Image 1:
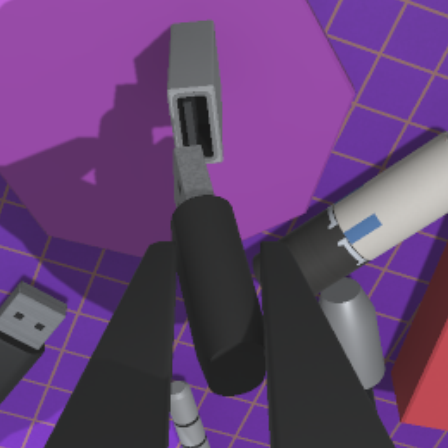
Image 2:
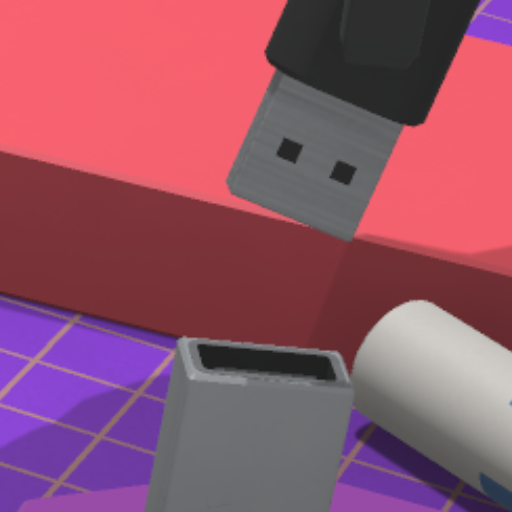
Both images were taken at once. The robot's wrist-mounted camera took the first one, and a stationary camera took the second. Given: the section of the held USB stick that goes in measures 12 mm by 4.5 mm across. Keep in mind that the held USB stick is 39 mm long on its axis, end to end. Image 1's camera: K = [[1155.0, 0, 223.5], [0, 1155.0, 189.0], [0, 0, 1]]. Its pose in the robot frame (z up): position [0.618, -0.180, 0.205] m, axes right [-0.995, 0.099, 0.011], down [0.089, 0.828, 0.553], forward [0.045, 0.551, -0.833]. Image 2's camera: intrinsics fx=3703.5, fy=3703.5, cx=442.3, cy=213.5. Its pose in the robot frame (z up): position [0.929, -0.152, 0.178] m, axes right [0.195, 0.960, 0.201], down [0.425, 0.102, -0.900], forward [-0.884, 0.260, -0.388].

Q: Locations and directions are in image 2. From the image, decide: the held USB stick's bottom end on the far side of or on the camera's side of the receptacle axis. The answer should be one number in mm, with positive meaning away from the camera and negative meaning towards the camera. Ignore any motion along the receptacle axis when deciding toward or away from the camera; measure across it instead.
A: -1.4
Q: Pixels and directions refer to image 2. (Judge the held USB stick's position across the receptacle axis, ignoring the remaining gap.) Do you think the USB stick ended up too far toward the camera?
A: Yes
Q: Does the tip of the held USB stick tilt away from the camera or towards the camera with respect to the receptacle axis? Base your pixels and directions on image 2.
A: Towards
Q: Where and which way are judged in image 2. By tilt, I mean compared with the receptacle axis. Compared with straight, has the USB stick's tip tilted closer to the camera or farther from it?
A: Closer to the camera.
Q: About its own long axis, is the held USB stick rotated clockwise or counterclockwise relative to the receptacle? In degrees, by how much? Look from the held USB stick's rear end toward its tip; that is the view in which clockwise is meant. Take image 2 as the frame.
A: Clockwise, 6°
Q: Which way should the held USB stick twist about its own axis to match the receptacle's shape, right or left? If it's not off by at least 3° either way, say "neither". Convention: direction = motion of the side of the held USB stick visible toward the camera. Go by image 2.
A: Right
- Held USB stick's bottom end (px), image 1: (186,171)
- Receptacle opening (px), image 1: (195,127)
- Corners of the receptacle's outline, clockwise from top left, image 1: (176,97), (206,94), (213,157), (185,159)
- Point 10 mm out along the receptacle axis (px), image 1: (194,158)
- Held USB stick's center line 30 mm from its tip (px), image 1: (224,319)
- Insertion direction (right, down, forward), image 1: [-0.01, -0.55, 0.83]
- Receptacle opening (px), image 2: (266,362)
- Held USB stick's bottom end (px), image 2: (287,213)
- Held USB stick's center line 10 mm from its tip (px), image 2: (332,112)
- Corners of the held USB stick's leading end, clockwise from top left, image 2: (223,182), (344,232), (350,244), (229,193)
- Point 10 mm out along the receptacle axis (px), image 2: (286,265)
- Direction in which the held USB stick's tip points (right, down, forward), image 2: [-0.41, 0.90, 0.15]
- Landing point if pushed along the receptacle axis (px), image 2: (255,367)
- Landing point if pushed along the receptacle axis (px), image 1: (188,122)
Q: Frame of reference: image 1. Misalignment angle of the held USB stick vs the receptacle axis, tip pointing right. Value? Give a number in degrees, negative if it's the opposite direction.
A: -12
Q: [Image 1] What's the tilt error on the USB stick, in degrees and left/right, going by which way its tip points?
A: 12° left
